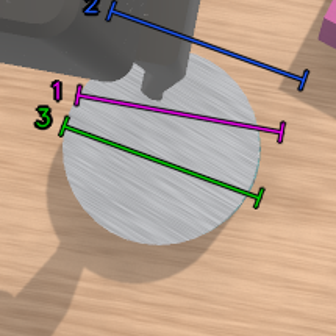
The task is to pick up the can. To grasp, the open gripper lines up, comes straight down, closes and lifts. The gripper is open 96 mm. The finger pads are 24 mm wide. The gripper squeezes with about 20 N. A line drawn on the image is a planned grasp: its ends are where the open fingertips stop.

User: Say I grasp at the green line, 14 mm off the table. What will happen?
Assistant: It's held firmly, and lifts cleanly.
